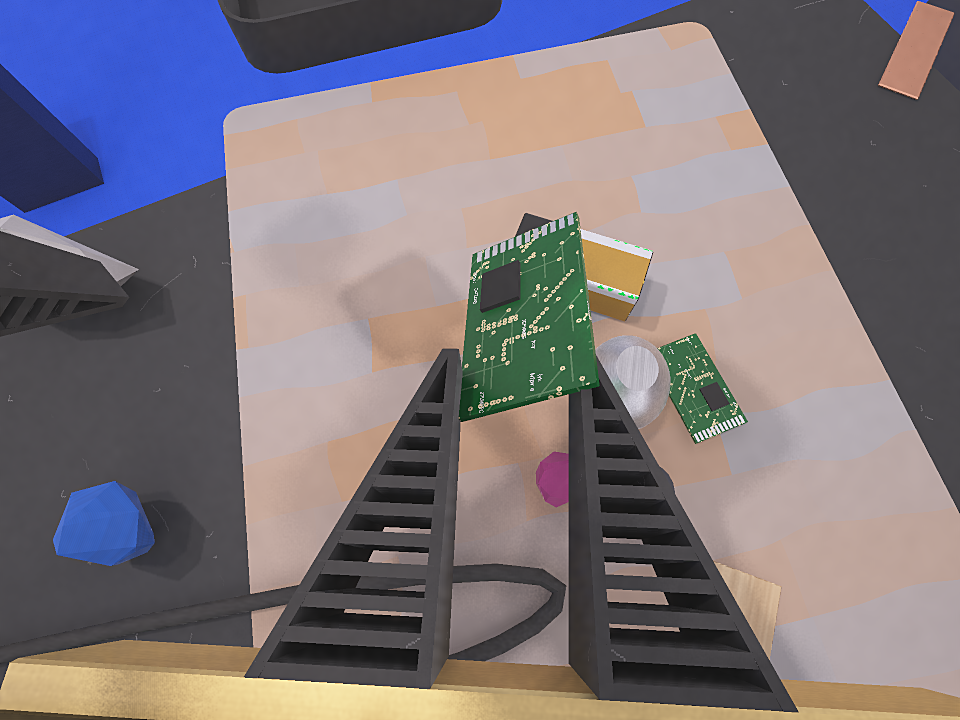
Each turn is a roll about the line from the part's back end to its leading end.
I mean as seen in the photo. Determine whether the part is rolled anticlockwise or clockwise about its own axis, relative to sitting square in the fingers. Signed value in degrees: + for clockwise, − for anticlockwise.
-28
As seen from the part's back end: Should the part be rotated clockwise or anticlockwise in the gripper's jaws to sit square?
clockwise
